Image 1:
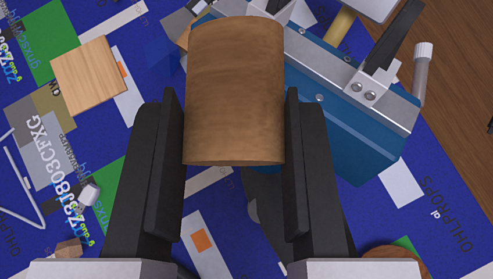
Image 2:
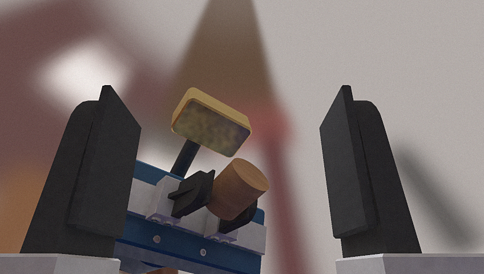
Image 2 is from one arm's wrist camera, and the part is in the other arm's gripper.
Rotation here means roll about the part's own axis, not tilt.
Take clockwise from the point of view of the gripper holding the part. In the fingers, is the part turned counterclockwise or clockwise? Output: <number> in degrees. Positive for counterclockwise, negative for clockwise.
19
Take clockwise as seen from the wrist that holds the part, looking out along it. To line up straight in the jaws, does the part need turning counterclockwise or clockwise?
clockwise
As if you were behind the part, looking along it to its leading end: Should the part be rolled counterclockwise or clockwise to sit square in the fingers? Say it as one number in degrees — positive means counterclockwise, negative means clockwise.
-19
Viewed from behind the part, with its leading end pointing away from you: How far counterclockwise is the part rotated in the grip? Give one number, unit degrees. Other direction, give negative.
19
